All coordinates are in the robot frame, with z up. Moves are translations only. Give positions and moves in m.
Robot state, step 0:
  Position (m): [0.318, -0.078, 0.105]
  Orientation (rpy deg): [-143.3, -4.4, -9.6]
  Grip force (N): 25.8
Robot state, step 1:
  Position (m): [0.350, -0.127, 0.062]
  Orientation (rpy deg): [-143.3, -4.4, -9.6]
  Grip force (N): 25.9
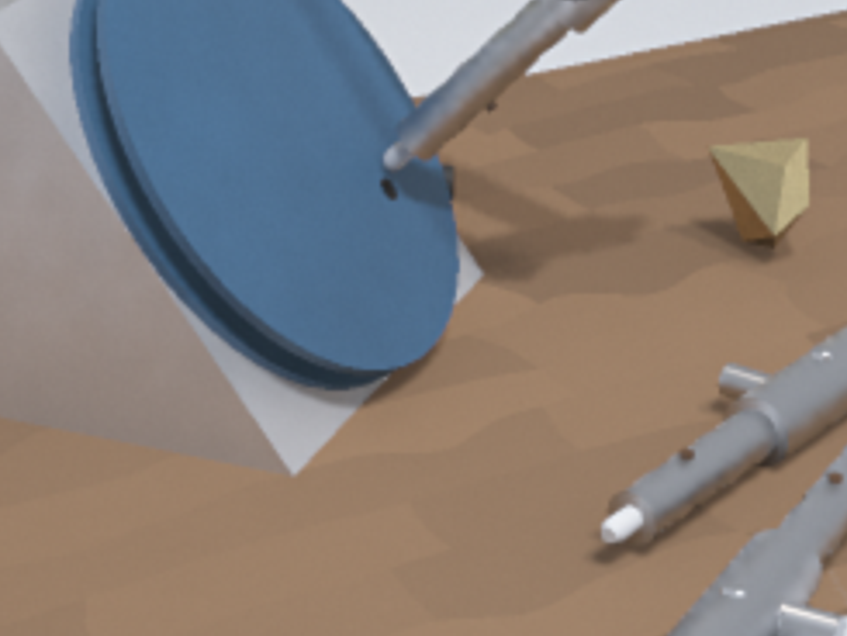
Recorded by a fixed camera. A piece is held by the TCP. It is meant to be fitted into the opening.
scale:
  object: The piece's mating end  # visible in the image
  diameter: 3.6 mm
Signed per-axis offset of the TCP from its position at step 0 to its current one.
[0.032, -0.049, -0.043]

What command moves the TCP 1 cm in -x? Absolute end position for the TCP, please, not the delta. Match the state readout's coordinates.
[0.340, -0.127, 0.062]
